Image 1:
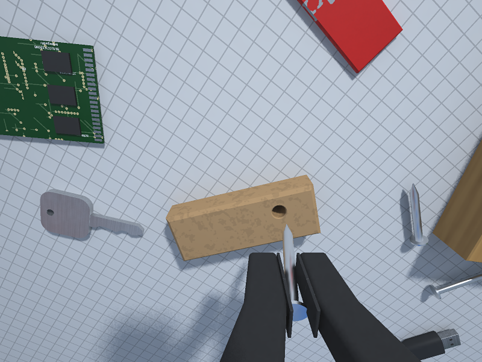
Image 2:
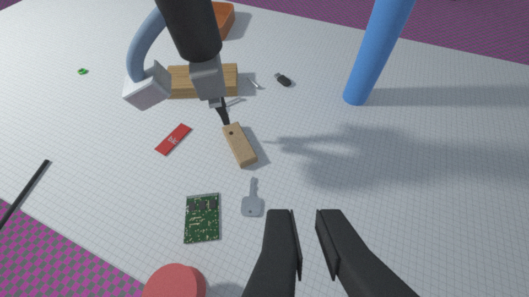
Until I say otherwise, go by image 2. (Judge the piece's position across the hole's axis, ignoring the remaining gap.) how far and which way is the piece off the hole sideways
5 mm left
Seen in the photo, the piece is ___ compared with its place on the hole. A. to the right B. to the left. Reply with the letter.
B
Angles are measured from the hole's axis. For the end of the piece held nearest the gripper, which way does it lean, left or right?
right
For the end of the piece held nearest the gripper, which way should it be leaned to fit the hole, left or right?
left
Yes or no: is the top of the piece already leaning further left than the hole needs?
no
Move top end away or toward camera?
away
